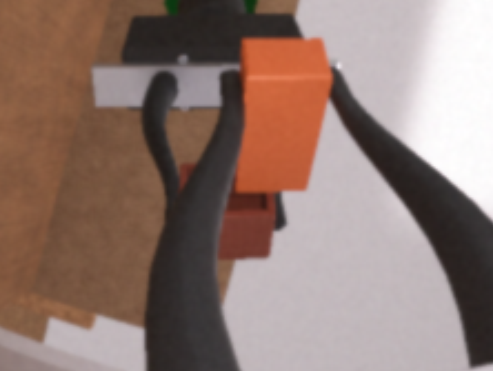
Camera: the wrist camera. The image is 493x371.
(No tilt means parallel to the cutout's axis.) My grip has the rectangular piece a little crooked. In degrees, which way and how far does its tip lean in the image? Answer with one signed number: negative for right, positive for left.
2°

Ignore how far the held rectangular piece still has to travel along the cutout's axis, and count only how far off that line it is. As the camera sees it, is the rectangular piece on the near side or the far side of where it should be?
the far side

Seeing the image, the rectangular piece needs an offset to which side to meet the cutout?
The left

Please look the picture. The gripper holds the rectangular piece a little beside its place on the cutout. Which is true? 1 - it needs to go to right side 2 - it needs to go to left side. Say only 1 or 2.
2

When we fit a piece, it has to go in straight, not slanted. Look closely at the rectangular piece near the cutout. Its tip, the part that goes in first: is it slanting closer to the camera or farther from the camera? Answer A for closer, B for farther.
B

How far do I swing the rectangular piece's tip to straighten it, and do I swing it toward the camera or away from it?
5°, toward the camera
